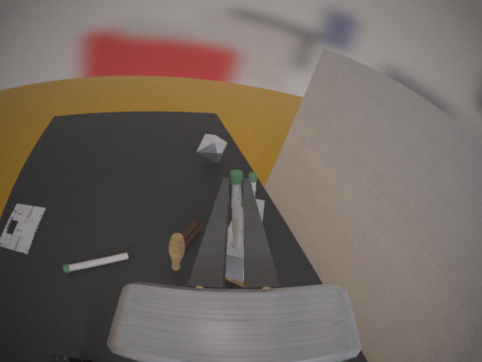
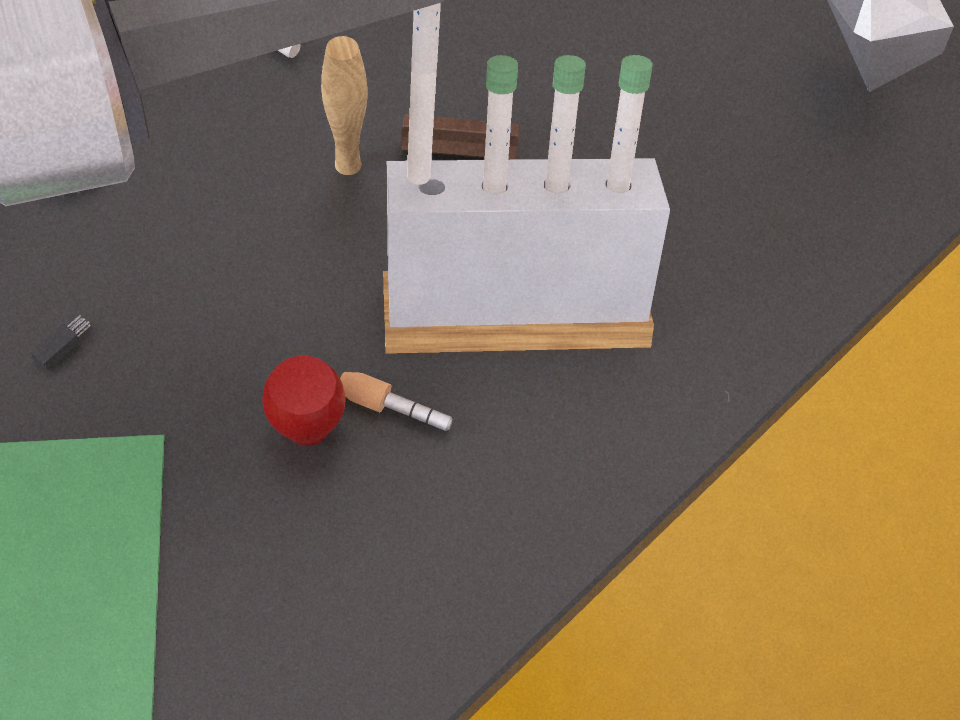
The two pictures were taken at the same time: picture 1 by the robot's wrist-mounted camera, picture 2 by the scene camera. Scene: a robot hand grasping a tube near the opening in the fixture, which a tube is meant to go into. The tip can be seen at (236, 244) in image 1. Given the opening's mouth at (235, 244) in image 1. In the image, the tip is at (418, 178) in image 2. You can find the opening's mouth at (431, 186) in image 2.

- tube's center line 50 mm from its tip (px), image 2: (424, 68)
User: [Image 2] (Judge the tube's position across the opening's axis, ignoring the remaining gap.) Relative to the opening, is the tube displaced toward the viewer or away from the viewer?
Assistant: Toward the viewer
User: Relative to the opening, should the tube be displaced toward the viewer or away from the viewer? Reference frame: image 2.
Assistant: Away from the viewer
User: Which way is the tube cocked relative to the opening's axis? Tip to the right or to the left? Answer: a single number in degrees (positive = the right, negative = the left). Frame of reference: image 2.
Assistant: -2
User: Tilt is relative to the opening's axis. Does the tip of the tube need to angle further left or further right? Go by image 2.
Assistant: Further right
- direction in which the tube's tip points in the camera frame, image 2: [-0.08, 0.71, 0.70]
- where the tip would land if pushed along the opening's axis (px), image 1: (236, 248)
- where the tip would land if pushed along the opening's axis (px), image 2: (418, 191)
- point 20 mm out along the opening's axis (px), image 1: (235, 233)
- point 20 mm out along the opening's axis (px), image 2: (432, 145)
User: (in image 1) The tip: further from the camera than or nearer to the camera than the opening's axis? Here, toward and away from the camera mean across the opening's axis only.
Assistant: nearer
